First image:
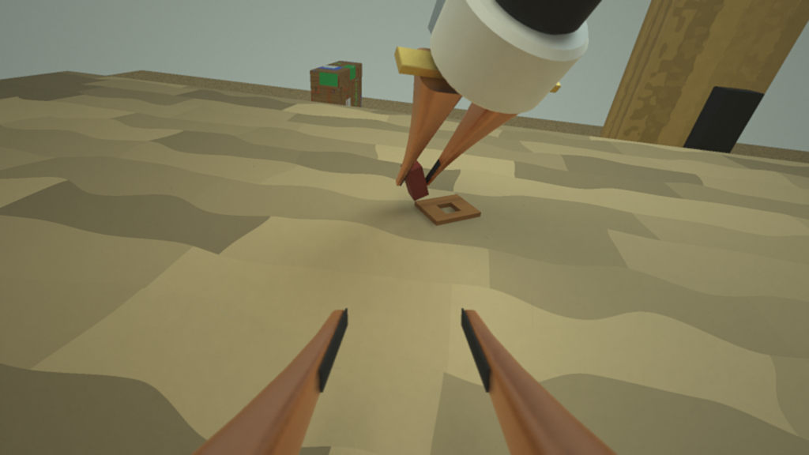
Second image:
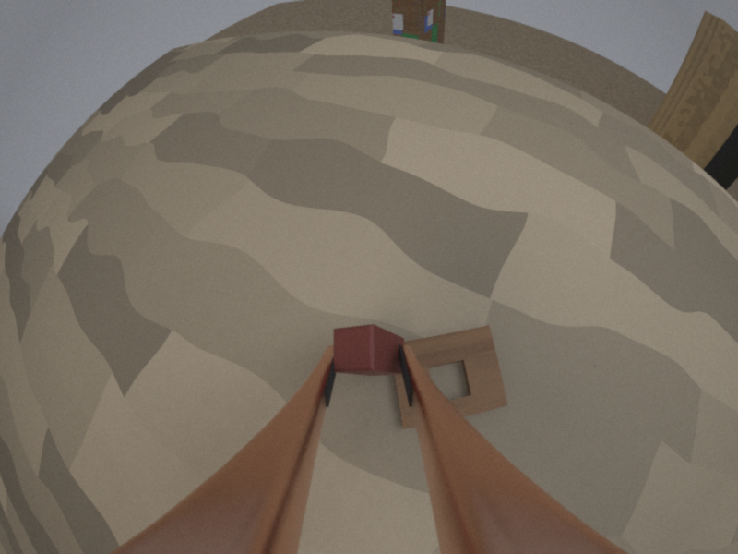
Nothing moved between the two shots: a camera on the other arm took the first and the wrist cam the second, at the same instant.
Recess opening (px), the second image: (449, 381)
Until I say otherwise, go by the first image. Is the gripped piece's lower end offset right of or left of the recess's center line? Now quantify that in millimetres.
28.9 mm left
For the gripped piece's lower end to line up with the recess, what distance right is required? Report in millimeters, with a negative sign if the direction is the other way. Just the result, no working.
28.9
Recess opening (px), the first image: (448, 207)
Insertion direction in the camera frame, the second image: [0.07, 0.43, 0.90]
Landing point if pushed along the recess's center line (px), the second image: (388, 361)
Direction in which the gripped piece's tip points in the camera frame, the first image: [0.24, 0.72, 0.65]
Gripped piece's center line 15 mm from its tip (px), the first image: (415, 181)
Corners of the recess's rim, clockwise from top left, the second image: (428, 366), (463, 359), (471, 395), (434, 403)
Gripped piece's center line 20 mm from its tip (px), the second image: (367, 352)
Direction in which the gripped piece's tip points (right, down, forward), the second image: [0.43, 0.33, 0.84]
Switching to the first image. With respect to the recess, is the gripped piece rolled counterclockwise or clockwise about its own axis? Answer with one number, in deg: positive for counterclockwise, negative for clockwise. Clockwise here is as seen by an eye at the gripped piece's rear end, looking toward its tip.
-7.9
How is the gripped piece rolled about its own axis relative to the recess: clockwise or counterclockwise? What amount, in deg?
7.9° clockwise
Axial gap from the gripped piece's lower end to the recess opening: 11.1 mm
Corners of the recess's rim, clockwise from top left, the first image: (436, 205), (451, 202), (461, 210), (446, 213)
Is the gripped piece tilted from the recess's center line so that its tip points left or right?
Right
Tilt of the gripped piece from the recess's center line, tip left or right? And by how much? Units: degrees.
16.8° right
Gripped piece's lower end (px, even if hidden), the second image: (388, 357)
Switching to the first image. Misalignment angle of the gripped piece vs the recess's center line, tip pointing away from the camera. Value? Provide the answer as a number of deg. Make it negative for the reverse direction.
13.3
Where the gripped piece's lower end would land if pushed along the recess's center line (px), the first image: (417, 205)
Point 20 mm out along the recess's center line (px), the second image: (459, 376)
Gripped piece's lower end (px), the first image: (418, 194)
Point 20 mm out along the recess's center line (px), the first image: (452, 188)
